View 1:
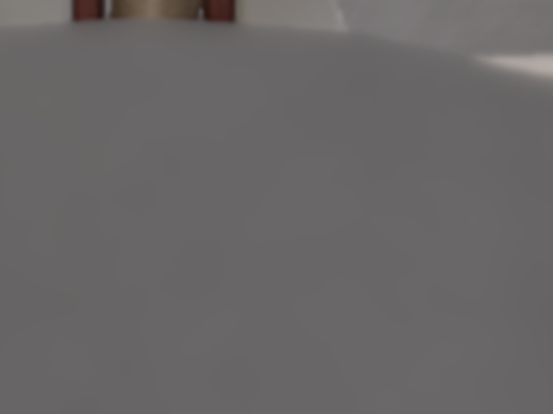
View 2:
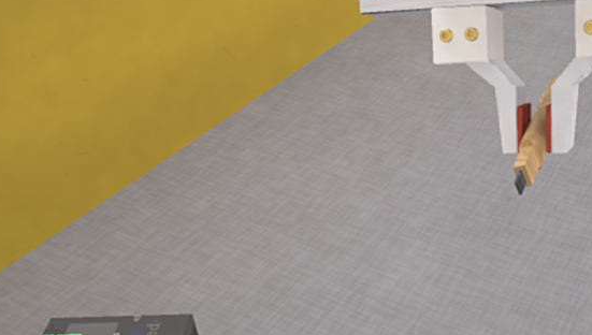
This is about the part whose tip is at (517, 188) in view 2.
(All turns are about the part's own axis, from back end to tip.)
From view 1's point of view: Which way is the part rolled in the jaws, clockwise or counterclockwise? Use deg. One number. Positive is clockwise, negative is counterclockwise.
15
